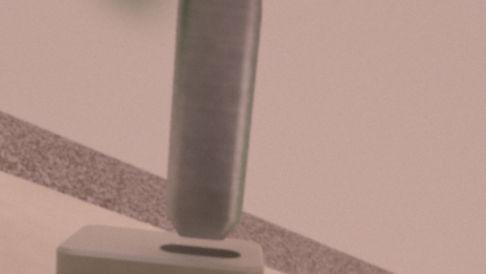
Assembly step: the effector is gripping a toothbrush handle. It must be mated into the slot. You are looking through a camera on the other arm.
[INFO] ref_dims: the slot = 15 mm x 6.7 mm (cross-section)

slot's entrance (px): (200, 251)
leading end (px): (201, 237)
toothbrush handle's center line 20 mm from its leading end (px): (210, 123)
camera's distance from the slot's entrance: 10.8 cm
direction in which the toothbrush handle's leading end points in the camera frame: [-0.11, 0.95, 0.29]
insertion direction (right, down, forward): [-0.11, 0.95, 0.29]
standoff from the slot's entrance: 2.8 mm
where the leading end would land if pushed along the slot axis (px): (200, 251)
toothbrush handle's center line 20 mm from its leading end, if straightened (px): (211, 123)
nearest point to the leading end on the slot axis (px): (201, 236)

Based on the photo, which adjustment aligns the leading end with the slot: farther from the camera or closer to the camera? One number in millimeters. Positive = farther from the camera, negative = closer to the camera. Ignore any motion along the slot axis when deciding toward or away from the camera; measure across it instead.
0.5

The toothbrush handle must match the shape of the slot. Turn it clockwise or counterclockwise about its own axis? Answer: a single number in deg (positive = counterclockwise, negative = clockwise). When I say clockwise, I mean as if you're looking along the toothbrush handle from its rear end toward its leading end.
0
